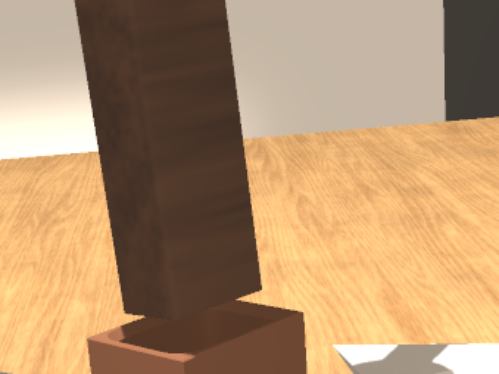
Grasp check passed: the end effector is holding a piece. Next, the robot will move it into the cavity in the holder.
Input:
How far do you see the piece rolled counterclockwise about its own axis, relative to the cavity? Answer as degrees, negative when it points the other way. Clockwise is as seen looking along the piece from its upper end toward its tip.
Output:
-2.5
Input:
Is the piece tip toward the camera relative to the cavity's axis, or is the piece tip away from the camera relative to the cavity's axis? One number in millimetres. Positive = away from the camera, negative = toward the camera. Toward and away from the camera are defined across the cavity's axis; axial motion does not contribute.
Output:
0.8
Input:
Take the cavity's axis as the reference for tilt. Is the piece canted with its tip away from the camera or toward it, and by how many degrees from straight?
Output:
Tip toward the camera, 3.1°
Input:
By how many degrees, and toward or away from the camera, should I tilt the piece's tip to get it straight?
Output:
3.1 degrees, away from the camera.
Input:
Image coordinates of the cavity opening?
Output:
(196, 324)
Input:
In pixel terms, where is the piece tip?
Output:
(193, 301)
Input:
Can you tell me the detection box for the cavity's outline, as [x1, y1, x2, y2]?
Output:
[108, 299, 282, 352]
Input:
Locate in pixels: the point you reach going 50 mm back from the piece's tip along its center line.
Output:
(161, 75)
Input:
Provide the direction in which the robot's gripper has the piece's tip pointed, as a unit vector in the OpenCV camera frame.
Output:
[0.14, 0.96, 0.26]
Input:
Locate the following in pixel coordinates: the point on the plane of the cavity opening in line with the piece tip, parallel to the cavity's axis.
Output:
(195, 323)
